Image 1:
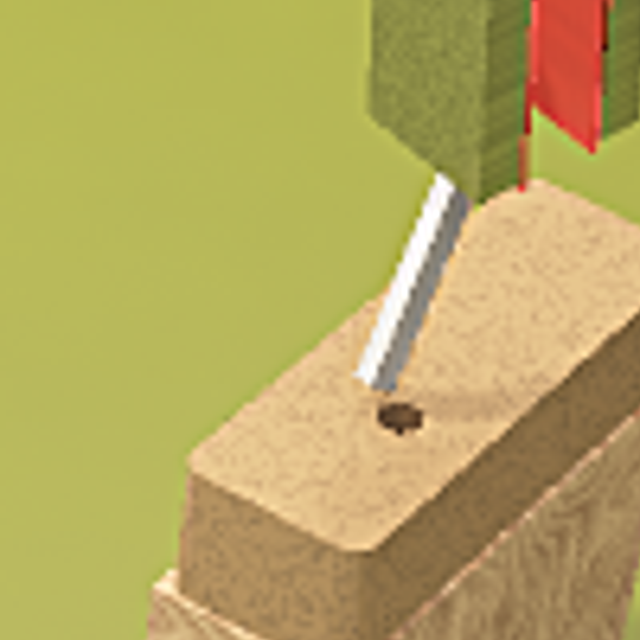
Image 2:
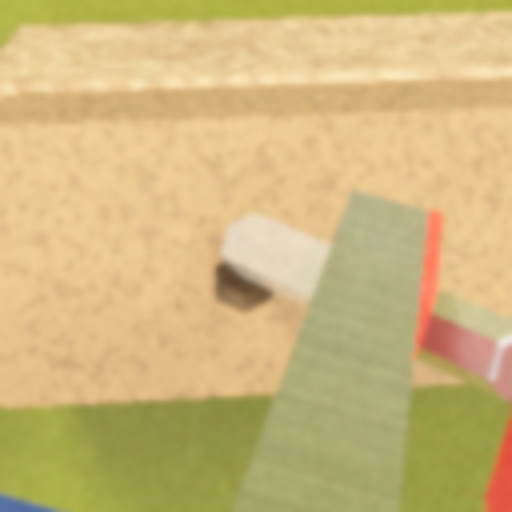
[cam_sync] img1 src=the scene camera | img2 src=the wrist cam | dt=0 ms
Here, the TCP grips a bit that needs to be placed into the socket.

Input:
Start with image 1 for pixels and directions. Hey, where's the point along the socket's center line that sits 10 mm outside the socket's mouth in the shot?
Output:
(411, 356)

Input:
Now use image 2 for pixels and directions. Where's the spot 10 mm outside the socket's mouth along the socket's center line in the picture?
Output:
(245, 308)

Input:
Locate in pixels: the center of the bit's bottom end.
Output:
(246, 243)

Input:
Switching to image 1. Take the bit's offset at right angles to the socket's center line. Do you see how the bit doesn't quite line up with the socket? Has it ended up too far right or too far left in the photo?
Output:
It's ended up too far left.

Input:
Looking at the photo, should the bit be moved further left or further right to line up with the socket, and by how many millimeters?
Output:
Further right, 4.0 mm

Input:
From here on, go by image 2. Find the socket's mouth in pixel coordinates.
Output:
(244, 281)

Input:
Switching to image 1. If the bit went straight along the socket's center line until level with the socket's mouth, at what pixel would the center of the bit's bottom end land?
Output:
(373, 401)

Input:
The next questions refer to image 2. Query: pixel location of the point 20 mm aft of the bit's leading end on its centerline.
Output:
(349, 289)

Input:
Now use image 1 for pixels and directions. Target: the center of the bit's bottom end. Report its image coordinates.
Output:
(375, 385)

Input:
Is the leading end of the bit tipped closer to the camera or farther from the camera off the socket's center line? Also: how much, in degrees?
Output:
23.7 degrees closer

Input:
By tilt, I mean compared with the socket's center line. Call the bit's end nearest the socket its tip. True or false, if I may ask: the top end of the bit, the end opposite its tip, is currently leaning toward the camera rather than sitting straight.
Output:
False

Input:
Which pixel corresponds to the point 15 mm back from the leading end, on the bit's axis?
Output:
(419, 278)

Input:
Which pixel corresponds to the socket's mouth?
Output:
(401, 417)

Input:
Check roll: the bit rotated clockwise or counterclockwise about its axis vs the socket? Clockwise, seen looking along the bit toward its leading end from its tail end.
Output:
clockwise

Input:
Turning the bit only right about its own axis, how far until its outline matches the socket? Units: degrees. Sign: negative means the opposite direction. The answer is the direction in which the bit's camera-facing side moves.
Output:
18.1

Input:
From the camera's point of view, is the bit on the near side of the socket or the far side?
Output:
The far side.

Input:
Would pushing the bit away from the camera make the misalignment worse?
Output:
Yes

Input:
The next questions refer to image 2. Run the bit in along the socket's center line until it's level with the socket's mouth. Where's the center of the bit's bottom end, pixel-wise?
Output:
(245, 236)

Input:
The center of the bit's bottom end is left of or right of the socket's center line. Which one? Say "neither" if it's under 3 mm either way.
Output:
neither
